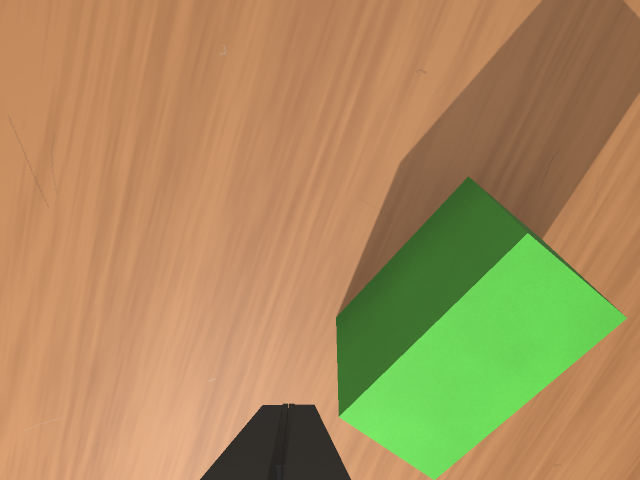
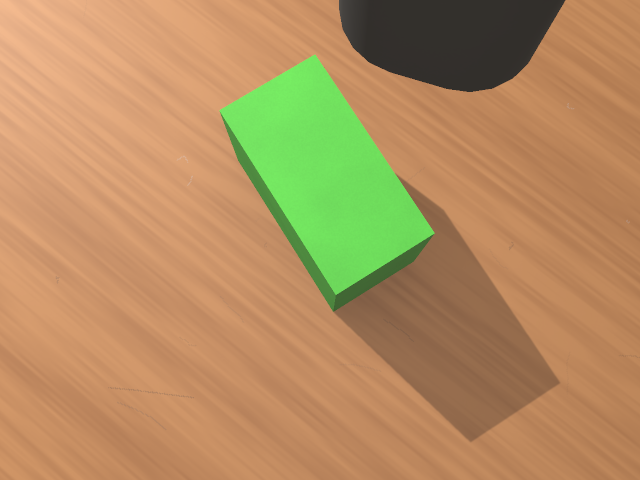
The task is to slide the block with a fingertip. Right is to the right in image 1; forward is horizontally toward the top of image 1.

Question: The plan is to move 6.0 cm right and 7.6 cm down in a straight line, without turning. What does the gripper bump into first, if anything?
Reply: The block
